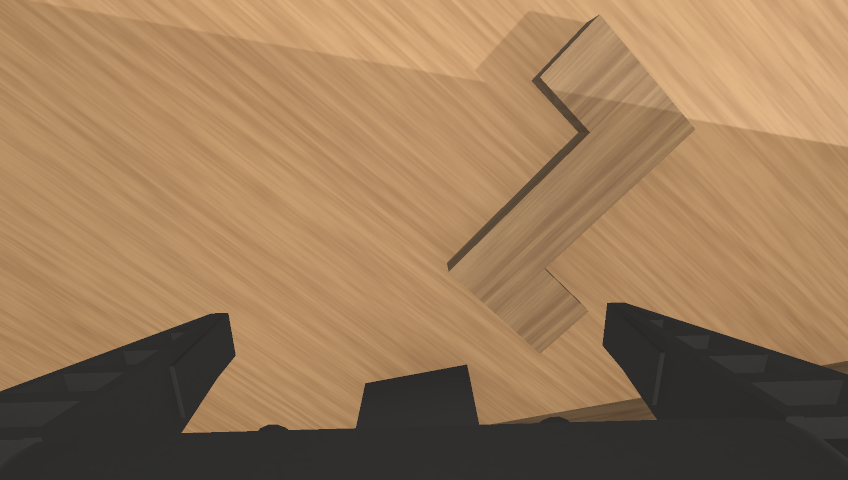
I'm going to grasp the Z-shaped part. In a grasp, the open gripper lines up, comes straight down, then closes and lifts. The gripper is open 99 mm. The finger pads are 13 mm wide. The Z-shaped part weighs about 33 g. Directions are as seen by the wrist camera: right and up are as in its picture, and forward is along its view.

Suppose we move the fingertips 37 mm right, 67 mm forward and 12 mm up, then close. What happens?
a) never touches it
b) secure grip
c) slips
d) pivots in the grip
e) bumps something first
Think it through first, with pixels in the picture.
Open fingertips: [392, 270] and [618, 264]
Their height above the table: 6 mm
Way in: clear.
The fingers overlap it by 6 mm from their tips.
Width at the pads: 48 mm
Once gripped, the pads press on it about 20° from head-on.
Weight: about 33 g
Center of mass: [561, 201], 37 mm horizontally from the middle of where it's gripped
The pads can hold that.
Answer: b
